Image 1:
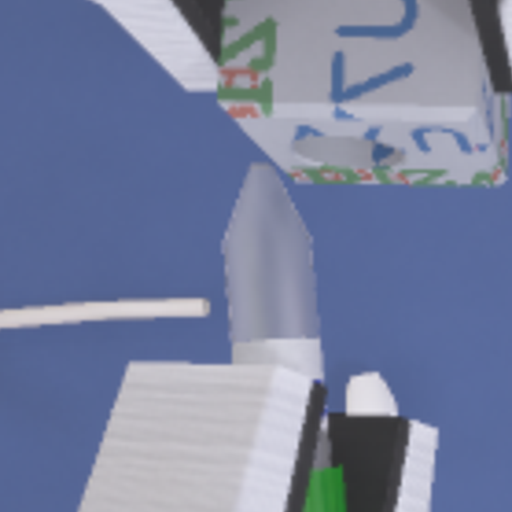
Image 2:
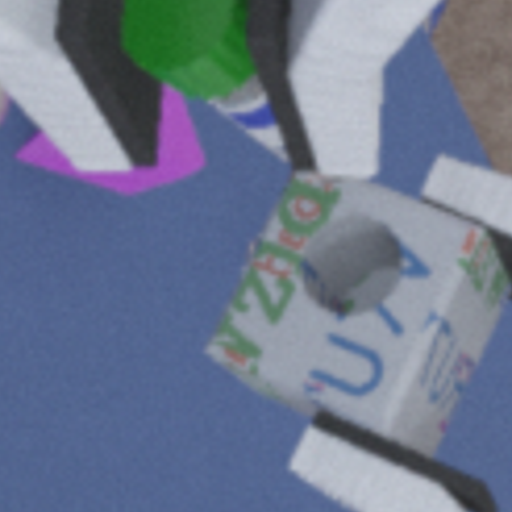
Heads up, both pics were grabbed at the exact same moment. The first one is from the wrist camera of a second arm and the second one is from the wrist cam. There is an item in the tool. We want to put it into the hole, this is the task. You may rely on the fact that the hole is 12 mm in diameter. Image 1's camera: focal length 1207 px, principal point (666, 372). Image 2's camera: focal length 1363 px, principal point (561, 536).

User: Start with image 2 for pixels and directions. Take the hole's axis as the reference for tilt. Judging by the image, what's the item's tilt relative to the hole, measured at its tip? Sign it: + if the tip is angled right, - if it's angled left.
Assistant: 8°
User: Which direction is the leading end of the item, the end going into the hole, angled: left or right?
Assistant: right
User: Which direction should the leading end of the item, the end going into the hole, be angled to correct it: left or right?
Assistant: left
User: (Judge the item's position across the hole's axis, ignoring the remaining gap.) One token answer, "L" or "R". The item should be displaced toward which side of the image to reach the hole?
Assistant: L
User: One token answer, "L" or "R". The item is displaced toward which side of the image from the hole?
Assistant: R
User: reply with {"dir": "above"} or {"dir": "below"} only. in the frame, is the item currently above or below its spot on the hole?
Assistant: {"dir": "above"}
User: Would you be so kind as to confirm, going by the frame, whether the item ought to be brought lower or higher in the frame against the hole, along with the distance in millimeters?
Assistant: Lower, 11 mm
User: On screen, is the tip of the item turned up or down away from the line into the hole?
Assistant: up
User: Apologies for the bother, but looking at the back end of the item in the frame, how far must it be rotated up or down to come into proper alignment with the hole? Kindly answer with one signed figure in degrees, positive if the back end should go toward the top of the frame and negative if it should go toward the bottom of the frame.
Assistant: +4°
